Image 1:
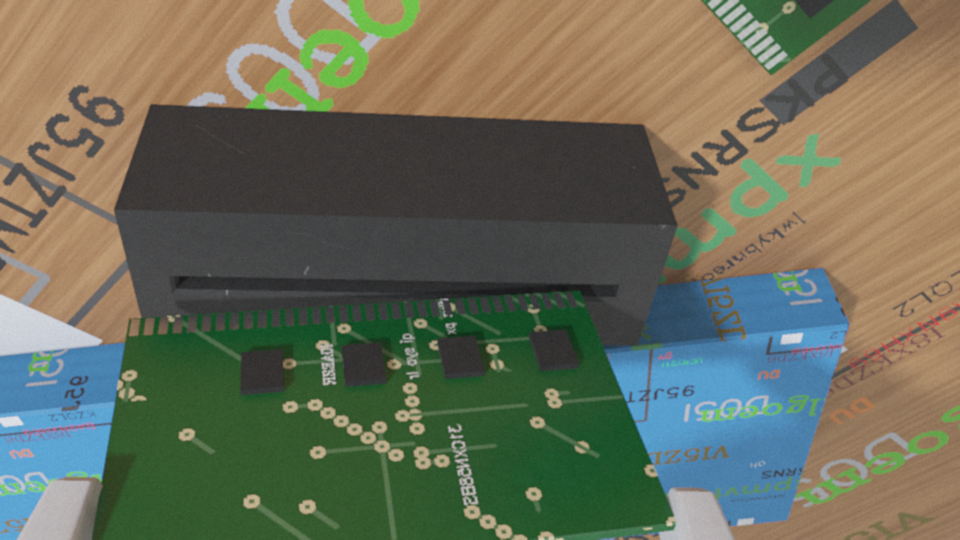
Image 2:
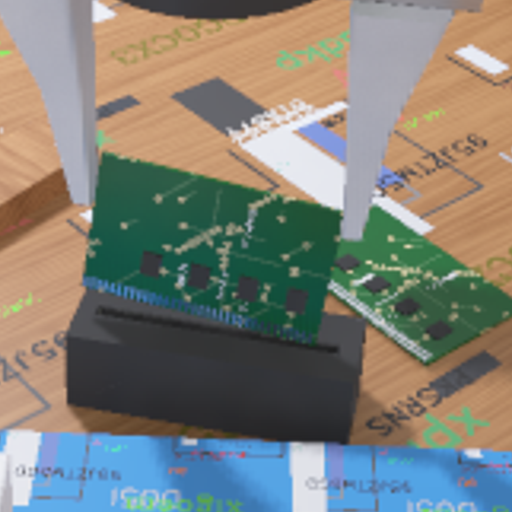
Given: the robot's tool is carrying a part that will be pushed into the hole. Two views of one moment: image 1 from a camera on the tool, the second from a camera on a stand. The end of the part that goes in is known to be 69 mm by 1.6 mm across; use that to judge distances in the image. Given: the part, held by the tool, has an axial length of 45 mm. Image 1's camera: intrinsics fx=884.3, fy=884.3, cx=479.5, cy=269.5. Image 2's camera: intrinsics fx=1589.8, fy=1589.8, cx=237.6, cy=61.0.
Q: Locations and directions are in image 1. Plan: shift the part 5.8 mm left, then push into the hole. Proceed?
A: Not yet. That move goes the wrong way. Tilt the part's tail end 7 deg left and 6 deg farther from the camera, pivoting on its leading end. Shift the part 5.8 mm right. Then push it straight in.
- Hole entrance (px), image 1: (402, 289)
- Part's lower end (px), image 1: (365, 307)
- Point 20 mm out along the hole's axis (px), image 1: (403, 389)
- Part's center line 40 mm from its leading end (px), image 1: (394, 525)
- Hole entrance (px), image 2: (217, 329)
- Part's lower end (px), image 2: (197, 314)
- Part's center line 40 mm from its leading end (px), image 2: (220, 196)
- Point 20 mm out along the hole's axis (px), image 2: (219, 274)
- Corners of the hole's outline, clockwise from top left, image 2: (100, 306), (339, 345), (337, 352), (97, 313)
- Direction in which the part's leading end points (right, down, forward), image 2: [-0.17, 0.88, 0.44]
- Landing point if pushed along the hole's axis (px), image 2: (197, 325)
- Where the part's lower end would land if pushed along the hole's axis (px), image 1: (366, 288)
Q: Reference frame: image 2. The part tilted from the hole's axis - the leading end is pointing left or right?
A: Left
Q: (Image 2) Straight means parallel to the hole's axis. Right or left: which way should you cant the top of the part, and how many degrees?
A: Left, 7 degrees
